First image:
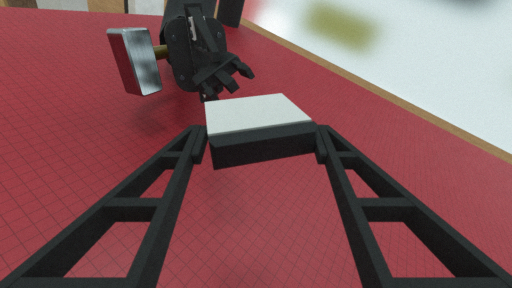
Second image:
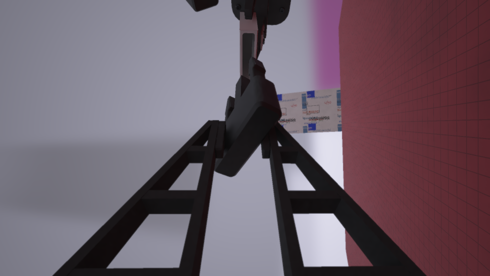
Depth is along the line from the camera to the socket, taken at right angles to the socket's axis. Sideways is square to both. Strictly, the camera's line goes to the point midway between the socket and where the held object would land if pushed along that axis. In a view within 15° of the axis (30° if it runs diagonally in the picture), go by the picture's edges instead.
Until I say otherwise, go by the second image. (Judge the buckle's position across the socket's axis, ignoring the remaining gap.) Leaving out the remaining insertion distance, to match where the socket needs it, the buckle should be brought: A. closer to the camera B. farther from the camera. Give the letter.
B
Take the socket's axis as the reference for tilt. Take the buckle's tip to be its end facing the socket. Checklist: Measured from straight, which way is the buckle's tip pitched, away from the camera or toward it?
The tip is pitched 8° away from the camera.
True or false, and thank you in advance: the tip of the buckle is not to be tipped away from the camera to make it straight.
True
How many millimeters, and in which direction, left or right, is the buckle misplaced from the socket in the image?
3 mm, left
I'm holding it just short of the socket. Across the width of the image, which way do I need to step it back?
To the right.
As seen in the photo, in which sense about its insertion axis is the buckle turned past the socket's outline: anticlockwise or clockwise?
clockwise
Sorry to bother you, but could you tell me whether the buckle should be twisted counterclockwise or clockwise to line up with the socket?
Counterclockwise
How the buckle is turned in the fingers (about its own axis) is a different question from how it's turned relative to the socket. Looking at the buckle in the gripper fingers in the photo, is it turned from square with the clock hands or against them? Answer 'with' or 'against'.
with
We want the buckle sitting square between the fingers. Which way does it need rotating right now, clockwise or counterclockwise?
It needs rotating counterclockwise, by 28°.
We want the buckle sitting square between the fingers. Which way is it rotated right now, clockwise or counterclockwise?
Right now it's rotated clockwise, by 28°.
